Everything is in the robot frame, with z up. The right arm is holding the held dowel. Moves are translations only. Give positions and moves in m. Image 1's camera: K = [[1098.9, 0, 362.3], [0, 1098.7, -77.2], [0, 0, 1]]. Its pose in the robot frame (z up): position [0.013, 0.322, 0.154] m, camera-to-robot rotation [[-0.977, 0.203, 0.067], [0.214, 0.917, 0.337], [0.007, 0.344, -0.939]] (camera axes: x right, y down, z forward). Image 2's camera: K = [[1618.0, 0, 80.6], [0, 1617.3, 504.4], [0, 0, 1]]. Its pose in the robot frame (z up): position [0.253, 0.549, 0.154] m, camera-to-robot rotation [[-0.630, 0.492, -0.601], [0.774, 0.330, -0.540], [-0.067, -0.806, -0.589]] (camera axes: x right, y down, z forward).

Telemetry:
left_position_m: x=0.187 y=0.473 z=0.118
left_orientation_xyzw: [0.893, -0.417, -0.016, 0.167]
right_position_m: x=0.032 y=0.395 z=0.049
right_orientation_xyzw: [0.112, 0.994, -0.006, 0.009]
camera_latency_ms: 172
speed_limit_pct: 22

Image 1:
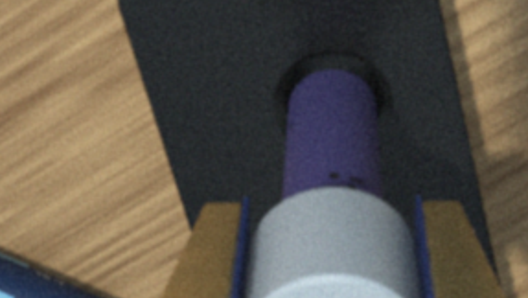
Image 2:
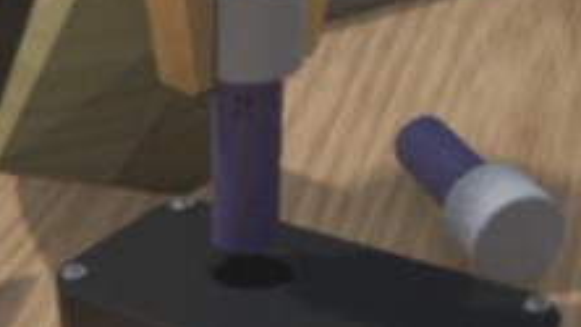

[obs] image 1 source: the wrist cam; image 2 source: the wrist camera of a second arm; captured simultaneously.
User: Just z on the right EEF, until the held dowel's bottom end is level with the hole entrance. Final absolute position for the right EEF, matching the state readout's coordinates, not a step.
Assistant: x=0.032 y=0.395 z=0.044
